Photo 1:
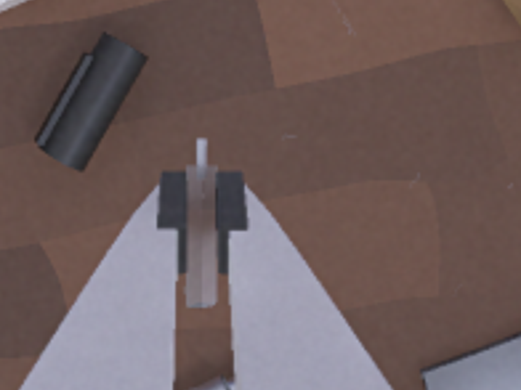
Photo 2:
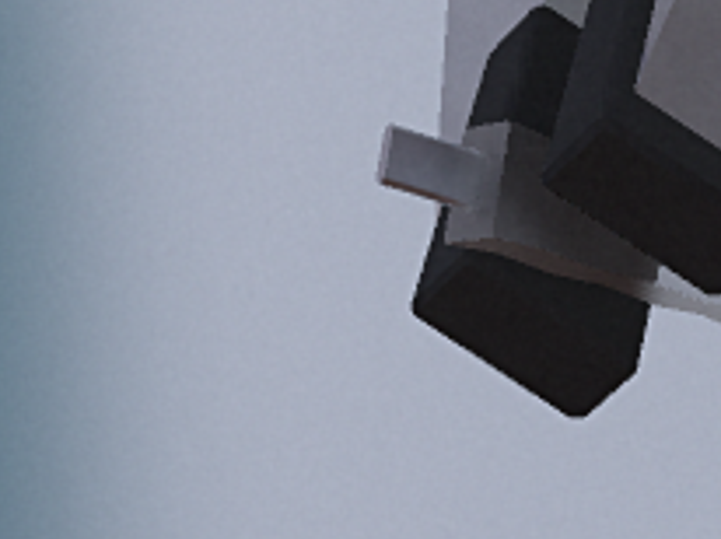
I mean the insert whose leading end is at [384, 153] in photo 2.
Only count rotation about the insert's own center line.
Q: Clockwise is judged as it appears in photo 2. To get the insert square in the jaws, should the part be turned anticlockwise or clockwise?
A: Anticlockwise
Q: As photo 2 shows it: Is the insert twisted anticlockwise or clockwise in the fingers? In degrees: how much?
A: Clockwise, 31.7°
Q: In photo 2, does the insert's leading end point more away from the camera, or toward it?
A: Toward
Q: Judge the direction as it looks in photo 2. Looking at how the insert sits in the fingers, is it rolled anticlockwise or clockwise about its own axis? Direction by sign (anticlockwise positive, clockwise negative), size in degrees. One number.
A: -31.7
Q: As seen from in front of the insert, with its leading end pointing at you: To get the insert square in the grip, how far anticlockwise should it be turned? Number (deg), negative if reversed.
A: 31.7
